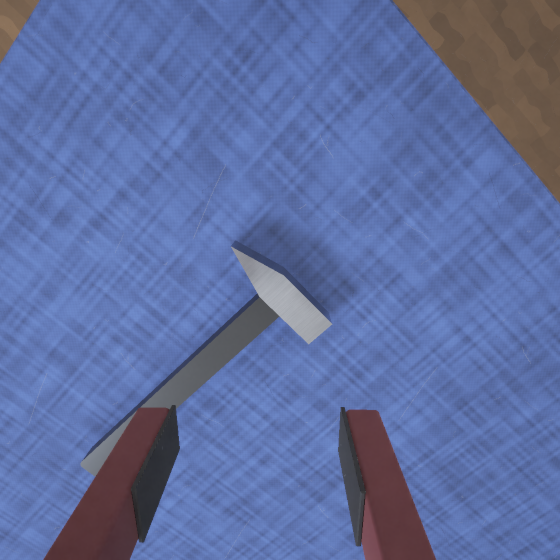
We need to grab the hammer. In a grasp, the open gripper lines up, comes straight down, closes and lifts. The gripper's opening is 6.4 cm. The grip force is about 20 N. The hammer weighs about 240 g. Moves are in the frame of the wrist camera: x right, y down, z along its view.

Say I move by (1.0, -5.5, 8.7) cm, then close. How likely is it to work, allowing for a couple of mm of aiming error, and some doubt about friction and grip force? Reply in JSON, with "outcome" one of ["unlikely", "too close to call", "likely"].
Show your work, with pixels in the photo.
Open fingertips: (232, 285) and (332, 286)
Their height above the table: 1.2 cm
Way in: clear.
The fingers overlap it by 0.9 cm from their tips.
Width at the pads: 4.0 cm
Once gripped, the pads press on it about 5° from head-on.
Weight: about 240 g
Center of mass: (269, 309), 1.7 cm horizontally from the middle of where it's gripped
The pads can hold that.
Answer: {"outcome": "likely"}

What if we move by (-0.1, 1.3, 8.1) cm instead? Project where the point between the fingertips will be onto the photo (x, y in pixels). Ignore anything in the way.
(264, 394)

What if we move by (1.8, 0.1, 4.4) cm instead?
(298, 395)

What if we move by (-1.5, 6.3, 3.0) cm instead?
(231, 532)

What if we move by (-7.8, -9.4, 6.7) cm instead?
(131, 220)
